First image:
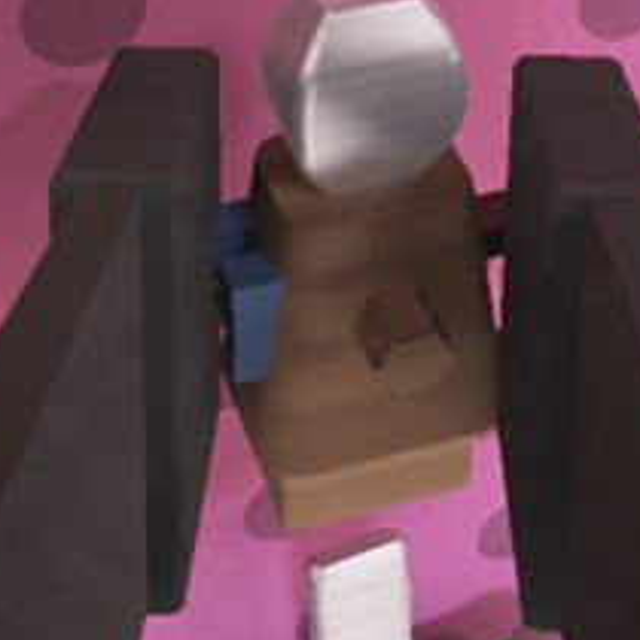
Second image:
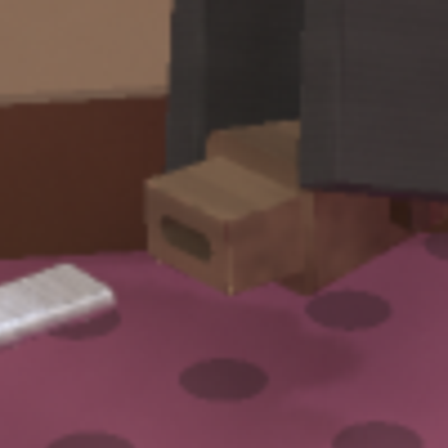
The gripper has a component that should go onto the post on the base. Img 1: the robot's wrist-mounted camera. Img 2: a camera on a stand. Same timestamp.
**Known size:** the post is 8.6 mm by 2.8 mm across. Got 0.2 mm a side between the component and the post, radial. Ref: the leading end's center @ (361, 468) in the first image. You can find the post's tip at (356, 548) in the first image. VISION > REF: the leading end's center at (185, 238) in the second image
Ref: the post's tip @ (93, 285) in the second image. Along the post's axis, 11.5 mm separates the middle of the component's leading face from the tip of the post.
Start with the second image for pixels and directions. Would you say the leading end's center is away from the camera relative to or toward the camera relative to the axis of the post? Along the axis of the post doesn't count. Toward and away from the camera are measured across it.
Toward

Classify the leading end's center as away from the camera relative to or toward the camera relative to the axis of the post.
Toward

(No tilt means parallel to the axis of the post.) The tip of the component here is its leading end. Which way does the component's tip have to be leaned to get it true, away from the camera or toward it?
Toward

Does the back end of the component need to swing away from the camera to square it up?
Yes

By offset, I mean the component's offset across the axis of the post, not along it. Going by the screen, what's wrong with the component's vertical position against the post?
It's high

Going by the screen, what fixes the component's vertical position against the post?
Bring it lower

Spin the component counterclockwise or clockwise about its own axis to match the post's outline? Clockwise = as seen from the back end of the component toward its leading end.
Counterclockwise

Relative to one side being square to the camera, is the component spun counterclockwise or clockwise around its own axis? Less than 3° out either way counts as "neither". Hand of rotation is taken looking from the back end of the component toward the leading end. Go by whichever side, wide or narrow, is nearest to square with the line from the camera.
Counterclockwise

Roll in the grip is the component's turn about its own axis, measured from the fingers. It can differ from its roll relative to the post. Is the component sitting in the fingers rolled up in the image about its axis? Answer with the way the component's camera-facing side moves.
No

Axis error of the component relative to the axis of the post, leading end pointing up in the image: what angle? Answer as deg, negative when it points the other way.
+1

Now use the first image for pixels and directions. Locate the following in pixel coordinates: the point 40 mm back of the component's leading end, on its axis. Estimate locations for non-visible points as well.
(363, 24)

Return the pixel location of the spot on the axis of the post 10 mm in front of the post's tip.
(351, 465)

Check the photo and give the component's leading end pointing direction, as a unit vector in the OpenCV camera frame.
[0.04, 0.79, 0.61]

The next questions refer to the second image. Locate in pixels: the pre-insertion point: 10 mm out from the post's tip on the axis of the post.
(173, 257)

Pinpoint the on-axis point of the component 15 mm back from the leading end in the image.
(305, 198)

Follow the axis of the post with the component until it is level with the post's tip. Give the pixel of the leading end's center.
(93, 271)

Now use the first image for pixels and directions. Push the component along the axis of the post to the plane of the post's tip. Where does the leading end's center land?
(366, 564)

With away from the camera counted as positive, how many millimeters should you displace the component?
1.5 mm

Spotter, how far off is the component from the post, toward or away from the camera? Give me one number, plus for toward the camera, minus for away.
+1.5 mm
